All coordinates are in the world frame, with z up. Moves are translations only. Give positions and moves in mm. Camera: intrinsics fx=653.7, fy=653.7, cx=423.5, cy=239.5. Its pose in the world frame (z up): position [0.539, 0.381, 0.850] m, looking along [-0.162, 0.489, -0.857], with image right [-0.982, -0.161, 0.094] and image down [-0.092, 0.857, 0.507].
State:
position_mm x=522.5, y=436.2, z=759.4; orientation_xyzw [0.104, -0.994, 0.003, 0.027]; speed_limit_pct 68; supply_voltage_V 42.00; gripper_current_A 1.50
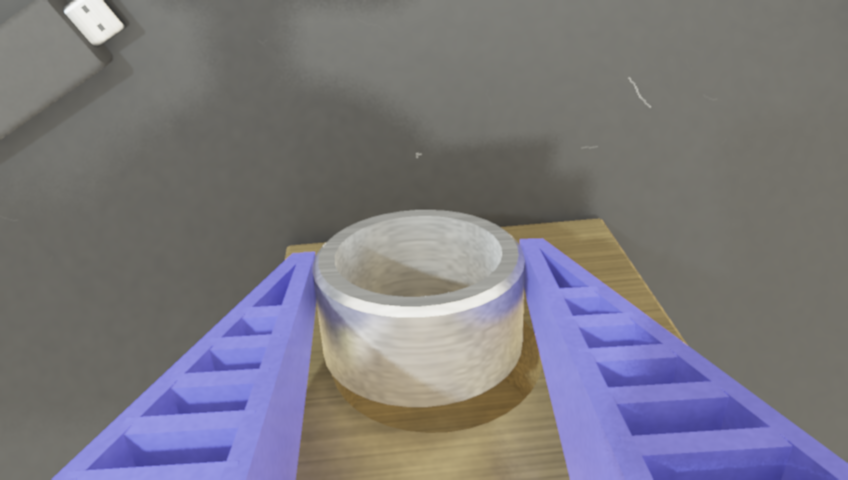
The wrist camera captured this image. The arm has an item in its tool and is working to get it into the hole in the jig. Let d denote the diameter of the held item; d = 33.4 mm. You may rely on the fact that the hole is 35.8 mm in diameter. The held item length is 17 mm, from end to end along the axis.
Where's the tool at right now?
x=522.5, y=436.2, z=759.4

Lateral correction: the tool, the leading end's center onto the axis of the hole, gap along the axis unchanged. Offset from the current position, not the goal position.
x=-2.1, y=-0.4, z=0.8
